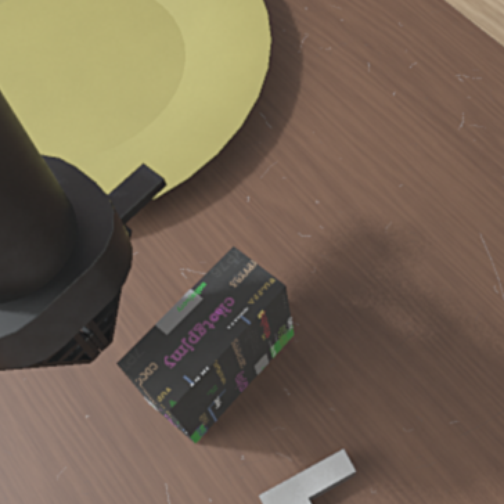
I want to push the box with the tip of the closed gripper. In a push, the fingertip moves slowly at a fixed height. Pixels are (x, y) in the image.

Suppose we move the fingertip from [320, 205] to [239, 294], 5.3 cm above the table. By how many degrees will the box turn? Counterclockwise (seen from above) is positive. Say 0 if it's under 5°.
0
